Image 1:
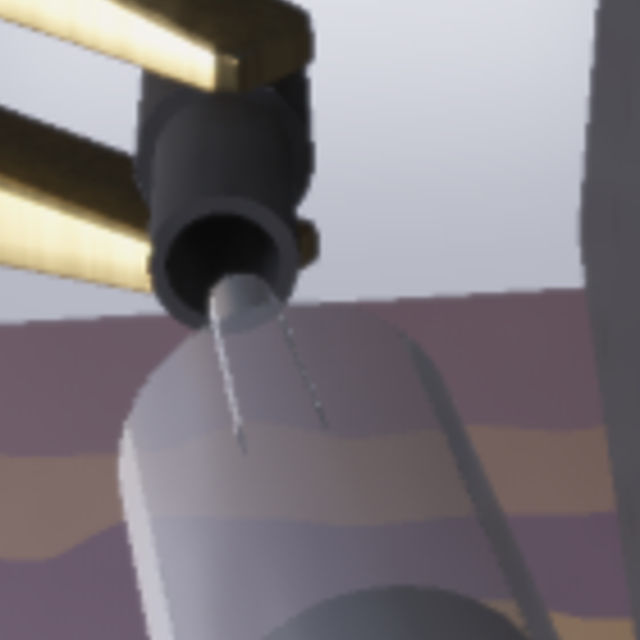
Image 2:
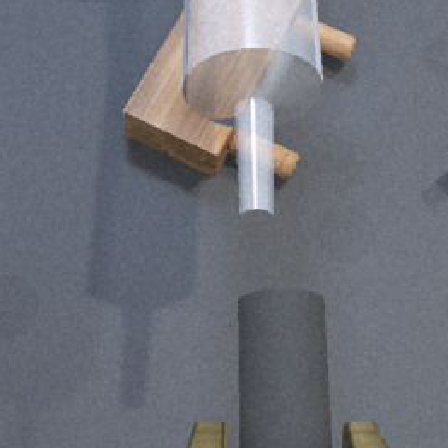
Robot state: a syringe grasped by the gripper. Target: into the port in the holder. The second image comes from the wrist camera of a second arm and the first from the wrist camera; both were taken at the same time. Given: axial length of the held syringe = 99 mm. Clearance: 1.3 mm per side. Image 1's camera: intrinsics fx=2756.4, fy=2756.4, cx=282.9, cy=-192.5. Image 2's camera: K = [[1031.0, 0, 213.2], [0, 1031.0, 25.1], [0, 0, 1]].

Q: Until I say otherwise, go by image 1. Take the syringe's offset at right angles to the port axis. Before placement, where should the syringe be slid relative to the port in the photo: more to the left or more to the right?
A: It should be slid more to the left.

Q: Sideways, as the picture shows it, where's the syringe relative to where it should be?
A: Too far right

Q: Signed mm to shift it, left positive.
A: 1.2 mm

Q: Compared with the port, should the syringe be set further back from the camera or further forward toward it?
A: Further back

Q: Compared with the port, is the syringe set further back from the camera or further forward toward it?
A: Further forward

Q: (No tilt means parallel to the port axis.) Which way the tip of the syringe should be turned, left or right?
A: It should be turned to the right.

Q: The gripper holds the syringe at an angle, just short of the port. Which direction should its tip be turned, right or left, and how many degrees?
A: Right, 8.1 degrees
